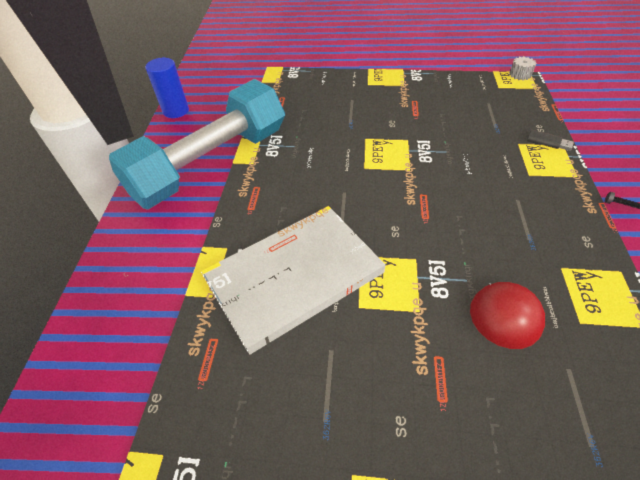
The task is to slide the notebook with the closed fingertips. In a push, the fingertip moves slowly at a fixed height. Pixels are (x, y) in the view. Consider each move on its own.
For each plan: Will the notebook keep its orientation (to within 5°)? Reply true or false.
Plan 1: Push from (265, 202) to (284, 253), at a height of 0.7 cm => true
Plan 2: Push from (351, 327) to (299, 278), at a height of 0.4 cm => true
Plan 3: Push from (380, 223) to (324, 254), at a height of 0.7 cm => true
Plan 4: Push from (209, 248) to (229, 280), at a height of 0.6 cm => false
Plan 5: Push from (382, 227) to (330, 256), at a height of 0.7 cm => true
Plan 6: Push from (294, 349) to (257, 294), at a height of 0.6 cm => false
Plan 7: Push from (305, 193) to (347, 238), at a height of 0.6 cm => false
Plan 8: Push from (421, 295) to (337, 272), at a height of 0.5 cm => false
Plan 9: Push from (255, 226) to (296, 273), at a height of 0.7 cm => true
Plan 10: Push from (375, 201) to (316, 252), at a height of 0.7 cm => true
